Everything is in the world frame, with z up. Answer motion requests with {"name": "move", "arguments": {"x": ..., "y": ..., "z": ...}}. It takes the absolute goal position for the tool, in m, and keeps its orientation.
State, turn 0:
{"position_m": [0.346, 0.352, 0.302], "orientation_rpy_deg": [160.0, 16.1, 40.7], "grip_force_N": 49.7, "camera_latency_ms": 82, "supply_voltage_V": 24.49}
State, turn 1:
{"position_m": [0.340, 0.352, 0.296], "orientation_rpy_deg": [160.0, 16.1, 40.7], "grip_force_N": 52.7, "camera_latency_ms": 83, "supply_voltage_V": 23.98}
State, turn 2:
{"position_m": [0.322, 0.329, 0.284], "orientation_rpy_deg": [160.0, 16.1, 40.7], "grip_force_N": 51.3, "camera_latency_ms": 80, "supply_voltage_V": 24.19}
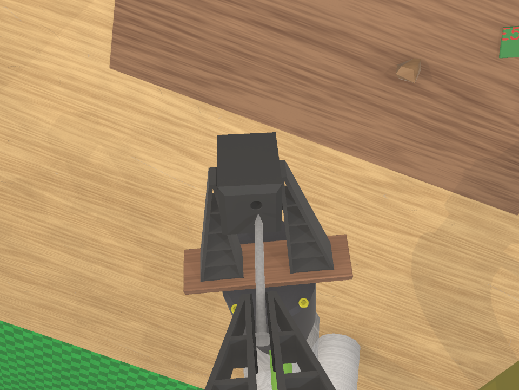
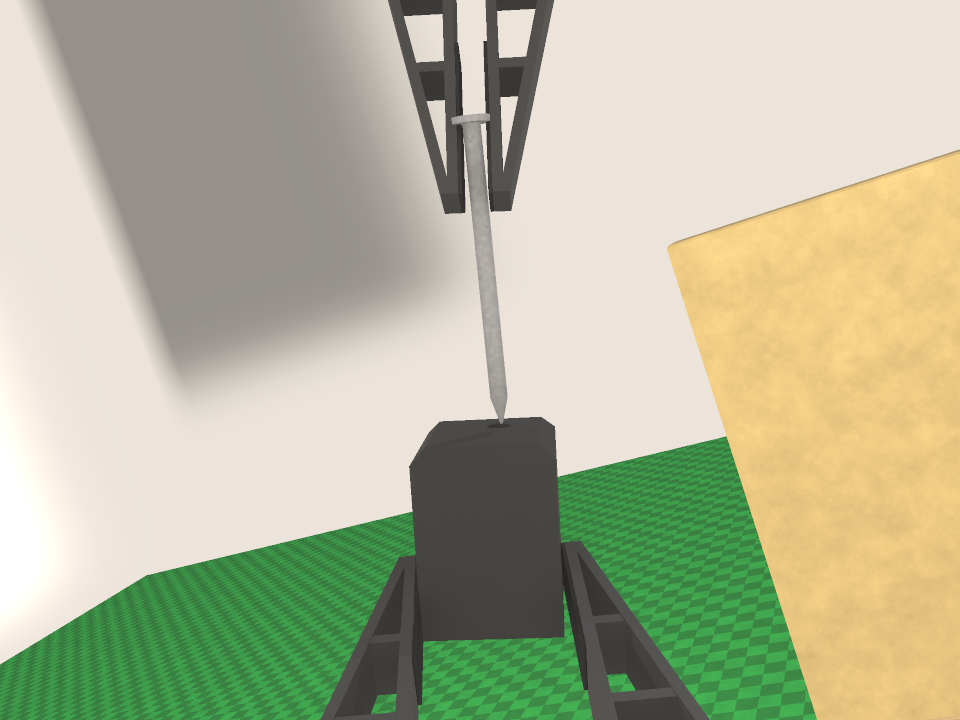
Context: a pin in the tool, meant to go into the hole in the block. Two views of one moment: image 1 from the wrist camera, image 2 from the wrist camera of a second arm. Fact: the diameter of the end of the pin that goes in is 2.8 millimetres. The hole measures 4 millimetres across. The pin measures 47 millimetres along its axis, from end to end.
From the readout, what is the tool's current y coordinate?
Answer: 0.329 m
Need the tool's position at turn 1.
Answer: [0.340, 0.352, 0.296]
